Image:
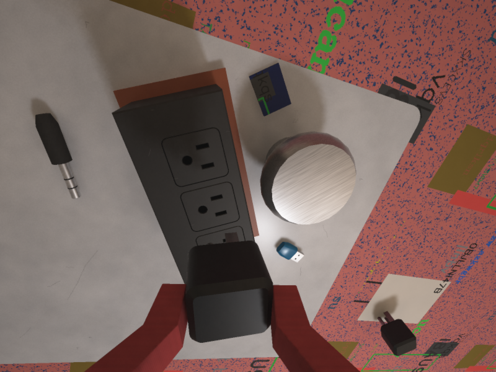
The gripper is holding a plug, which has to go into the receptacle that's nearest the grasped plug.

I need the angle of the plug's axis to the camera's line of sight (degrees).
33
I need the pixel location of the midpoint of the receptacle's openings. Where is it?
[211, 207]
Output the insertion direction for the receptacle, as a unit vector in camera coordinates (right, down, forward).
[-0.19, -0.43, 0.89]
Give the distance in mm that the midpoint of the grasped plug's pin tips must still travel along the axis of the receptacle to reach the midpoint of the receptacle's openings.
40 mm
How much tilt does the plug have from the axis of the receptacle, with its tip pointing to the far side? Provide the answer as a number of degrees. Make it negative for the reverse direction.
6
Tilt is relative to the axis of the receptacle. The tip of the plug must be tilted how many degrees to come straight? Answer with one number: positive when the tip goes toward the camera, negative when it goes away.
+6°
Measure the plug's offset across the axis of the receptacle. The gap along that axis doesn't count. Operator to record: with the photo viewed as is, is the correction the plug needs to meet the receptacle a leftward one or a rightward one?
Leftward
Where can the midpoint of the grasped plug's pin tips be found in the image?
[221, 244]
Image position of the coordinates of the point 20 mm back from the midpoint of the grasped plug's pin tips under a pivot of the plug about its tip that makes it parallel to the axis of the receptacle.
[225, 272]
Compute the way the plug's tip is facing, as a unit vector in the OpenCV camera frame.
[-0.18, -0.34, 0.92]
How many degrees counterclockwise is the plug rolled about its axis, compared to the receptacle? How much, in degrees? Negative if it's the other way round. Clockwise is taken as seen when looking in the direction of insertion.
-12
